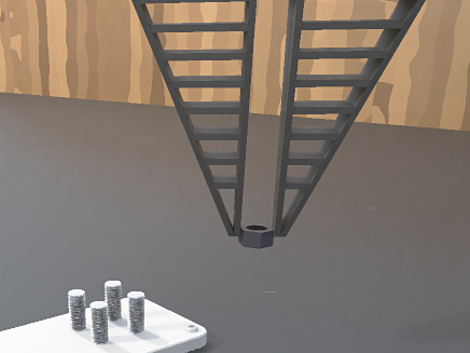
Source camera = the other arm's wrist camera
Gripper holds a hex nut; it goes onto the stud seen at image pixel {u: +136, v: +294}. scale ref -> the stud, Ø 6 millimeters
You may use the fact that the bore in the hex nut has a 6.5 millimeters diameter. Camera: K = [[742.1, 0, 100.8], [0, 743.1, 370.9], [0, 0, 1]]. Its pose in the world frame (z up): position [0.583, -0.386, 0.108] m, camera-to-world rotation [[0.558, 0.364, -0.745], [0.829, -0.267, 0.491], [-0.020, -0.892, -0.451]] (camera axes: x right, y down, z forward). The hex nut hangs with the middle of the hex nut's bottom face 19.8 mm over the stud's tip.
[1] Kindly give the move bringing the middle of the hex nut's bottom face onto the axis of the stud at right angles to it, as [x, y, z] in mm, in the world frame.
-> [-29.0, -24.6, 0.0]
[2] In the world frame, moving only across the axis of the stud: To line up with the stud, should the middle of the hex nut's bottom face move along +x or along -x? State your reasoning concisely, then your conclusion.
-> Move right ≈ -37.6 mm, along [0.66, 0.76, 0.00]
Move farther from the camera ≈ 5.8 mm, along [-0.76, 0.66, 0.00]
x: -37.6 × 0.66 + 5.8 × -0.76 = -29.2 mm
Answer: -x
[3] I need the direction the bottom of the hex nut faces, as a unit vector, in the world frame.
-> [0.00, -0.03, -1.00]
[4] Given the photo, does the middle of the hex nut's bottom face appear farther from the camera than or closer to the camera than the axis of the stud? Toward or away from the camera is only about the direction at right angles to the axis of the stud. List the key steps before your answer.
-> Bottom at (255, 244), stud at (136, 294)
Gap along the axis ≈ 19.8 mm
Pushed straight on, it lands at (250, 303)
Its miss has a component of 6.4 px closer to the camera
Scale that way ≈ 1.1 px/mm
Offset = 6.4 / 1.1 = 5.8 mm
Answer: Closer
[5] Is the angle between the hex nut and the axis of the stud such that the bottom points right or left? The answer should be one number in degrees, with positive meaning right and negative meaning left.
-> -1
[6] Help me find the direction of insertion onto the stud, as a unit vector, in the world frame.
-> [0.00, 0.00, -1.00]
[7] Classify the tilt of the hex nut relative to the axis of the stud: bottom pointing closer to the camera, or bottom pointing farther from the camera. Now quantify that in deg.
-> Closer, 1°
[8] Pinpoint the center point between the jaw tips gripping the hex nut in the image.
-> (256, 233)
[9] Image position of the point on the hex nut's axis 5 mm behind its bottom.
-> (256, 228)
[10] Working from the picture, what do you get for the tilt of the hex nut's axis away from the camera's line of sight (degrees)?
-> 74°
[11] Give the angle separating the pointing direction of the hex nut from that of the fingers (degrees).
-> 1°
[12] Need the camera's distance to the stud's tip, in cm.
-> 25.1 cm
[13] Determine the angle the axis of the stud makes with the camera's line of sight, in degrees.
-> 69°
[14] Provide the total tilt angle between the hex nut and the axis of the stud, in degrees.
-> 2°
